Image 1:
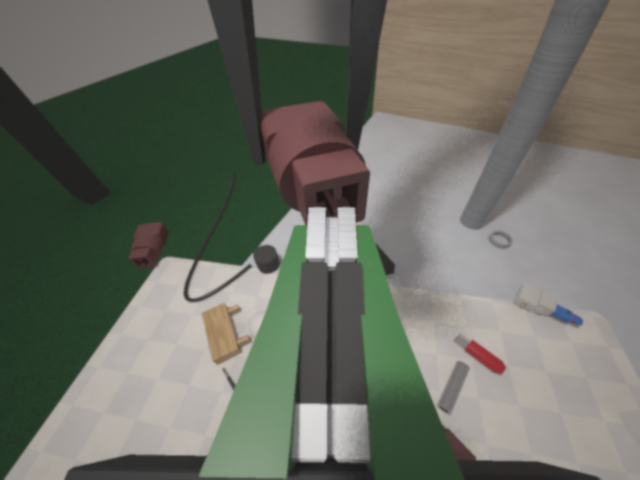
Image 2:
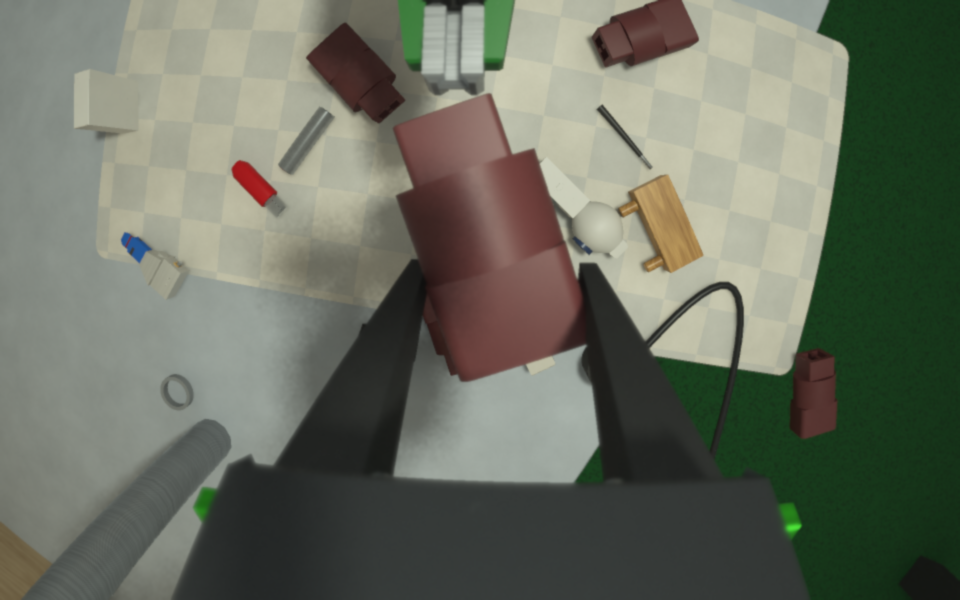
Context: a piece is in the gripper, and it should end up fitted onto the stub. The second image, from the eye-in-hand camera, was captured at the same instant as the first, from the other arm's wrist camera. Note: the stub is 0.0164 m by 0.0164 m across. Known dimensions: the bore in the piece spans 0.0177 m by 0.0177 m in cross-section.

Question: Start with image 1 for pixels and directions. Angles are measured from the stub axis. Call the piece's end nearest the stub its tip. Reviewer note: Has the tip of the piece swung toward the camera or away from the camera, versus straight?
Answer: The tip has swung 9° toward the camera.
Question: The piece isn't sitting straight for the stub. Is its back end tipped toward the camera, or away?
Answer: Away
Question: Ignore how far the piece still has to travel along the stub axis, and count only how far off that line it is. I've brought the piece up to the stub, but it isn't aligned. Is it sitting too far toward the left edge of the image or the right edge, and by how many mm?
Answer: The right edge, 2.4 mm
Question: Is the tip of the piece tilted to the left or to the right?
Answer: The tip is tilted to the right.
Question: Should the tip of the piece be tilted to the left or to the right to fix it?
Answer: The tip should be tilted to the left.
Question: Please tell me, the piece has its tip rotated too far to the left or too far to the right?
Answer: Too far to the right.
